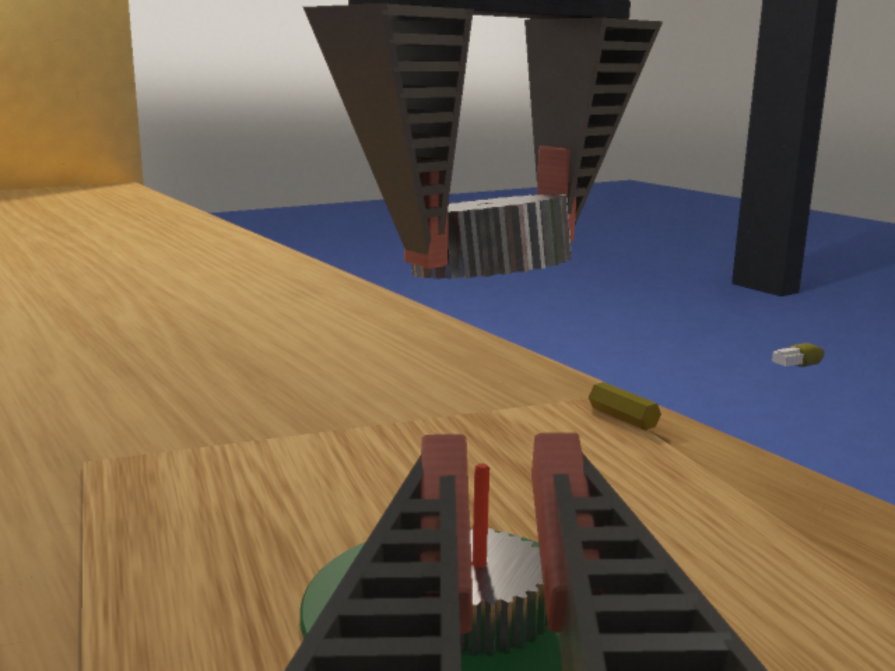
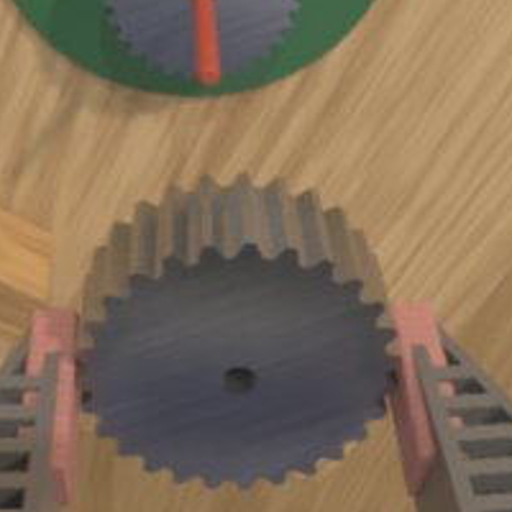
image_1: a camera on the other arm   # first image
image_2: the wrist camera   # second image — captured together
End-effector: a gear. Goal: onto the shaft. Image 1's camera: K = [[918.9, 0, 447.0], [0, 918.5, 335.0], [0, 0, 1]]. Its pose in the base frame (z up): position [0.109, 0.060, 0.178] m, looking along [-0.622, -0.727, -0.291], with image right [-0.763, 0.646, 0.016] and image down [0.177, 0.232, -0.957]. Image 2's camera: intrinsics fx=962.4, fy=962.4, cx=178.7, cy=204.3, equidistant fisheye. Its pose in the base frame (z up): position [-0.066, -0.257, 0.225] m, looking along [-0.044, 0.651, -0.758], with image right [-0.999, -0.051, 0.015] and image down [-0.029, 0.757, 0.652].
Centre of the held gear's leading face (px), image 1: (491, 265)
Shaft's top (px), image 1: (482, 465)
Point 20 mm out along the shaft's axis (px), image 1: (483, 408)
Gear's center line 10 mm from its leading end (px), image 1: (488, 233)
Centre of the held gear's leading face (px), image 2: (233, 302)
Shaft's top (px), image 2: (208, 77)
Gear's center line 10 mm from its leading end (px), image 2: (236, 341)
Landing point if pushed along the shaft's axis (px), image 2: (215, 77)
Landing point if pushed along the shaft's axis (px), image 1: (485, 464)
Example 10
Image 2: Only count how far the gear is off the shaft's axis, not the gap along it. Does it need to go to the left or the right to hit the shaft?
left
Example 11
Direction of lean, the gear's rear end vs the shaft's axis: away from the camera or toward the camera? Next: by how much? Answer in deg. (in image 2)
Toward, 9°
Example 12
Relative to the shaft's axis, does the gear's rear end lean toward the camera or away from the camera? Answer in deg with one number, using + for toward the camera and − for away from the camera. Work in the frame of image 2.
9
